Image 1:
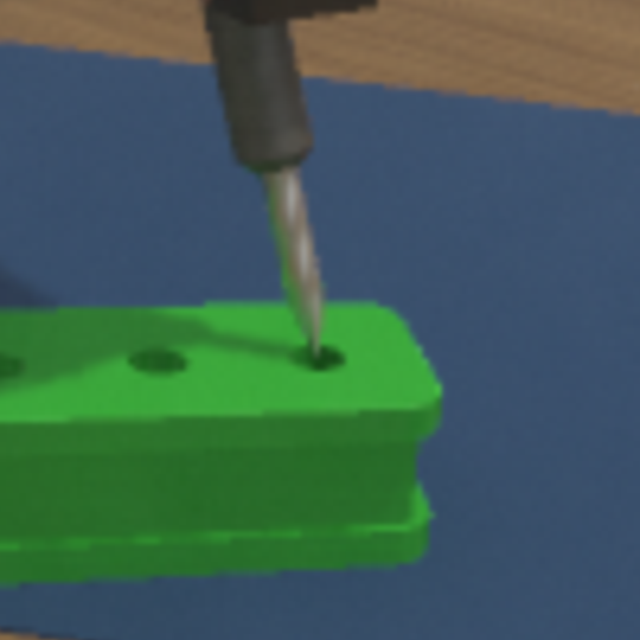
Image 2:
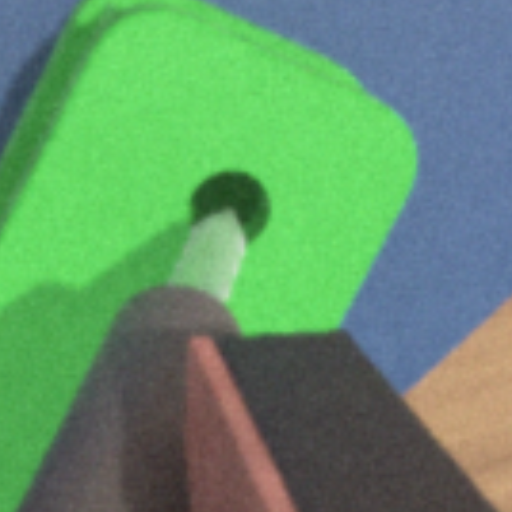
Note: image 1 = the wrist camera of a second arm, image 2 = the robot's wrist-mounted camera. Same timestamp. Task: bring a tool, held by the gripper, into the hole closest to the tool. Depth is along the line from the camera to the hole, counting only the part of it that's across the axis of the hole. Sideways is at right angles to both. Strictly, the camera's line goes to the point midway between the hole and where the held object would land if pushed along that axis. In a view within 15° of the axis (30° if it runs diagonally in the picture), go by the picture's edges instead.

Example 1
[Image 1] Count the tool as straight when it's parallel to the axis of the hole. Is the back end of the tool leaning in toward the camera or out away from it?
away

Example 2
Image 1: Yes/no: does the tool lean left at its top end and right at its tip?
yes
